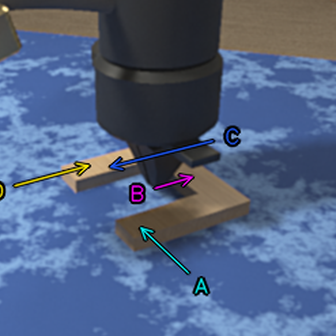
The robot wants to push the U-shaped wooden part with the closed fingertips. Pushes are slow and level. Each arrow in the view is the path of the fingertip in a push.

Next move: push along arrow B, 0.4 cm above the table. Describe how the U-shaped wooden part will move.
It slides along with almost no turn.
